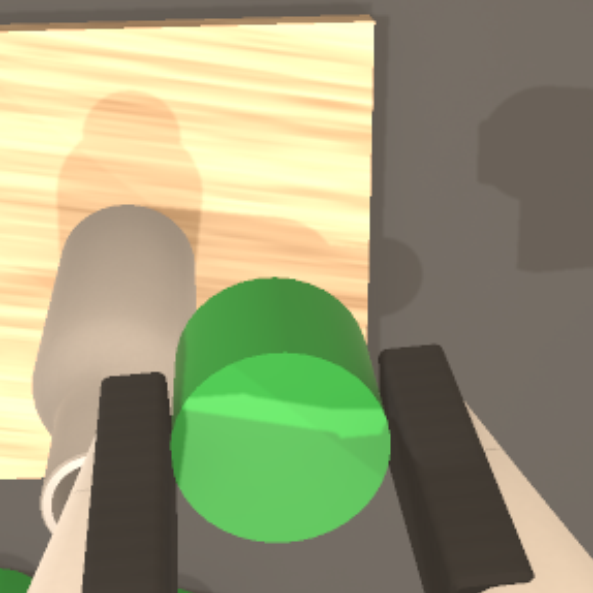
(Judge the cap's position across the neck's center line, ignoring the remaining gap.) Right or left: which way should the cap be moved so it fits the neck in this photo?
left
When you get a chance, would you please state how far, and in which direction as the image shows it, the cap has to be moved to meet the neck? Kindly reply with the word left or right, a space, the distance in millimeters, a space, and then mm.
left 19.3 mm
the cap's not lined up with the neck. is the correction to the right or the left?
to the left
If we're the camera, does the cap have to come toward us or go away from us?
away from us
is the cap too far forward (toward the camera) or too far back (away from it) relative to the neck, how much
too far forward, 25.3 mm
